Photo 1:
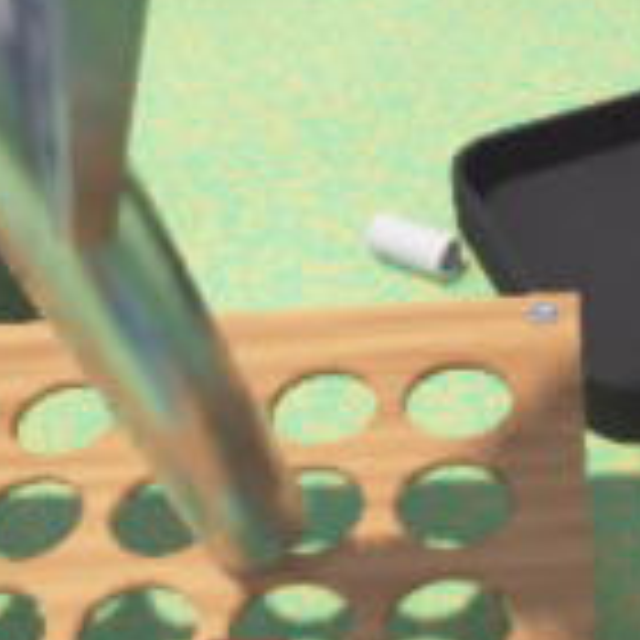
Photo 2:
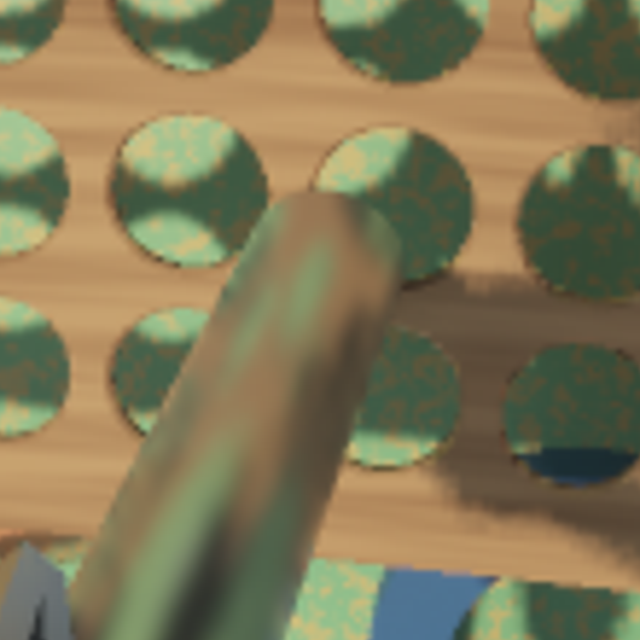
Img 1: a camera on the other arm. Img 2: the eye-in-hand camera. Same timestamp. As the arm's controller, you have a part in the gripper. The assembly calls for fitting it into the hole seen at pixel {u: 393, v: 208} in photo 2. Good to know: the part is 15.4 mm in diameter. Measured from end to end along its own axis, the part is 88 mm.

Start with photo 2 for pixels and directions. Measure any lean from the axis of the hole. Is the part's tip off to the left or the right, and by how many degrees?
The right, 2.1°
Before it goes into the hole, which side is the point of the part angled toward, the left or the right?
It's angled toward the right.
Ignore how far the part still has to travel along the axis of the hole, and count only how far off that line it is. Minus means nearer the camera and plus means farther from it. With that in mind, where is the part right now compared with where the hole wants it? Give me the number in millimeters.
+6.3 mm
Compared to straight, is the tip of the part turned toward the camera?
Yes
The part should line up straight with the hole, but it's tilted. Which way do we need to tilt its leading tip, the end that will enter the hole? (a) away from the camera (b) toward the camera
a
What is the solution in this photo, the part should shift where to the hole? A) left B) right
B
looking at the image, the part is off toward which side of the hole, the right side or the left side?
the left side
